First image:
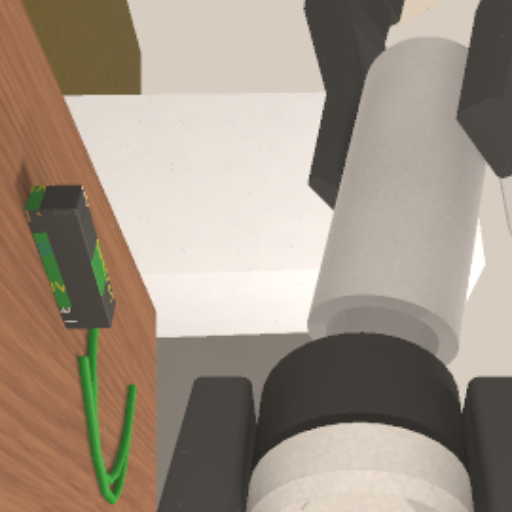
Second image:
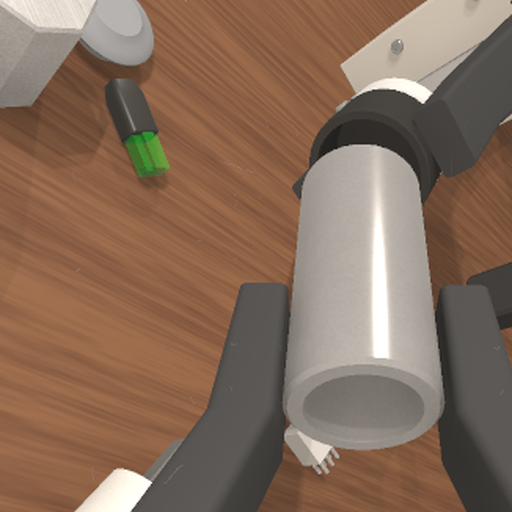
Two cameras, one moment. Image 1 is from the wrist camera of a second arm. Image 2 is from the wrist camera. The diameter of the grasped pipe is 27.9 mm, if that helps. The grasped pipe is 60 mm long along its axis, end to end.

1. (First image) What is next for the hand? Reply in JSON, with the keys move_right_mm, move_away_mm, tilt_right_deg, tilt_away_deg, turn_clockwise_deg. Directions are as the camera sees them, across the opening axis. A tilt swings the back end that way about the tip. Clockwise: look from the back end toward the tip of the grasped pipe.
{"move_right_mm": -4.0, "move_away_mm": 0.4, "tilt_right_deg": -11, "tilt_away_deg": 19, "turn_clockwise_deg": 0}
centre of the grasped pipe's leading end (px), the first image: (382, 339)
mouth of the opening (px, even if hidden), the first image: (359, 406)
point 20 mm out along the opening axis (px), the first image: (360, 329)
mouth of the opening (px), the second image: (367, 175)
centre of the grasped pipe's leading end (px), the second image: (360, 198)
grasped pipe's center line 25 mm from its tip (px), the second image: (361, 270)
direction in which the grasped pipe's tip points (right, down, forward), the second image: [0.02, -0.78, 0.62]
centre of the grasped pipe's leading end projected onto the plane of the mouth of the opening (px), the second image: (381, 170)
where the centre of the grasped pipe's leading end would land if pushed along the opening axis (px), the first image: (383, 404)
